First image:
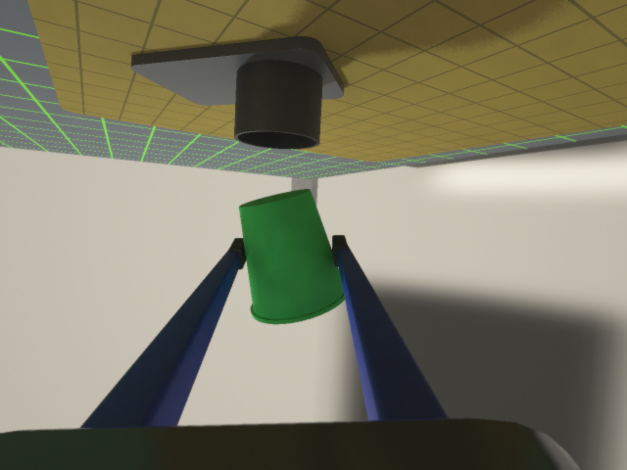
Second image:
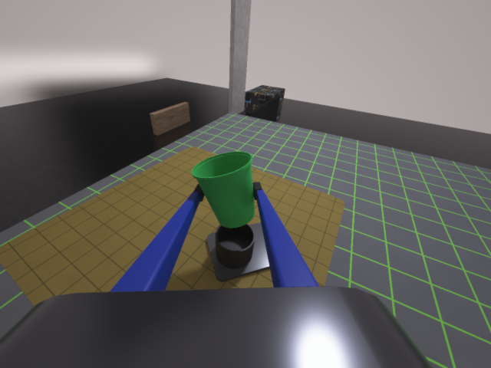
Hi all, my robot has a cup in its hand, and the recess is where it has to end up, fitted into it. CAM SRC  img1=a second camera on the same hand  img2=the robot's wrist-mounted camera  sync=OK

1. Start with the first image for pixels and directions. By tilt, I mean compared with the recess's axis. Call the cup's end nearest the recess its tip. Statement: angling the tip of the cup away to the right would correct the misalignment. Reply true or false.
true
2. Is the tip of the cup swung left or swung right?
It's swung left.
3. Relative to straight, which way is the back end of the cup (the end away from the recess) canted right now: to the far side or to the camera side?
Far side
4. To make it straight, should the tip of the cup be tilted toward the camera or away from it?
The tip should be tilted 8.2° away from the camera.
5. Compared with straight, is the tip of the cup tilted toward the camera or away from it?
The tip is tilted 8.2° toward the camera.
